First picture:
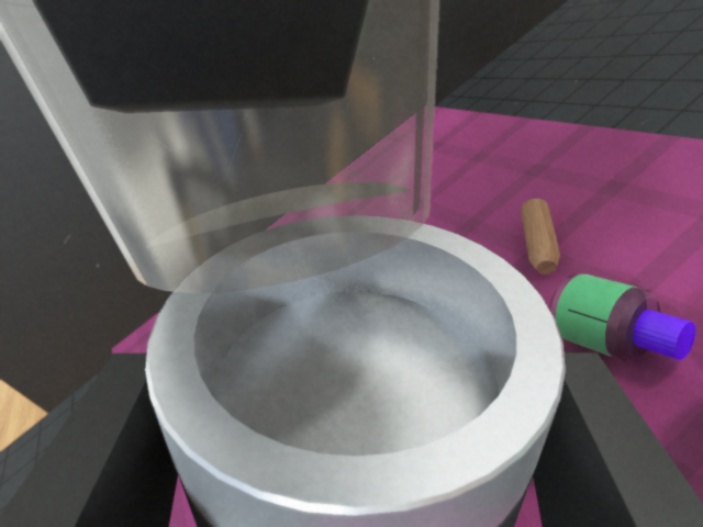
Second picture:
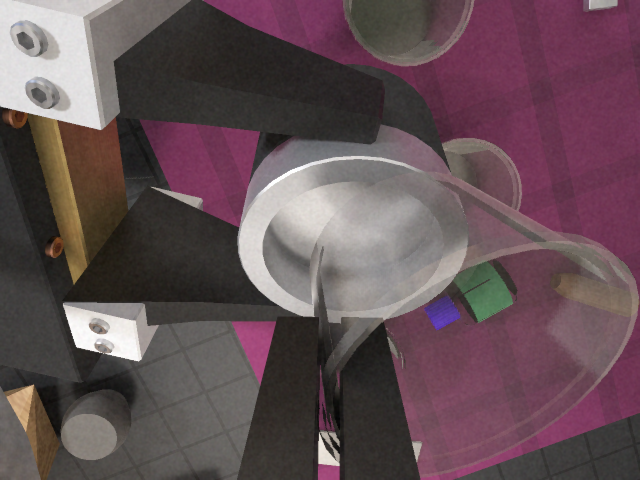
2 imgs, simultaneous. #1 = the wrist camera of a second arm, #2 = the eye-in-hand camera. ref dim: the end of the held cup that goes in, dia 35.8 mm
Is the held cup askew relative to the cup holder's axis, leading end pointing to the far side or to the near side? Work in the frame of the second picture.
Far side

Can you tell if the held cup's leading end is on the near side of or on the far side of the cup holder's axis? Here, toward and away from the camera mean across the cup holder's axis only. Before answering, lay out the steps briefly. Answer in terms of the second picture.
The second picture: leading end at x=401, y=257, cup holder at x=352, y=254
The first picture: leading end at x=284, y=227, cup holder at x=355, y=316
Let g be the gap along the axis, d the offset away from the second picture's camera, and s the offset to the right in the second picture
s ≈ 9.7 mm
In the second picture it looks 0.9 mm out along the axis: 0.7 g + 0.71 d - 0.05 s = 0.9
In the first picture it looks -8.8 mm across the axis (right is positive): 0.95 d - 0.32 s = -8.8
Solving: g = 8.1 mm, d = -6.0 mm
=> Near side
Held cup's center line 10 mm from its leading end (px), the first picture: x=265, y=146
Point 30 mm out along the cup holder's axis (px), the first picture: x=355, y=57
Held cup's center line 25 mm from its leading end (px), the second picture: x=468, y=359
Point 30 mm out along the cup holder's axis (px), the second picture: x=358, y=383
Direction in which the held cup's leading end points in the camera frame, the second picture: [-0.26, -0.56, 0.78]
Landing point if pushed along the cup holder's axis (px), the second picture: x=397, y=229
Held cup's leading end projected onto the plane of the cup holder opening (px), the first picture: x=289, y=279

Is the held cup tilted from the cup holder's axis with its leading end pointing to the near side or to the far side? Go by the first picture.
Near side

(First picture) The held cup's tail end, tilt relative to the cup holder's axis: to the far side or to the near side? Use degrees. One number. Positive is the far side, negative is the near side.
15
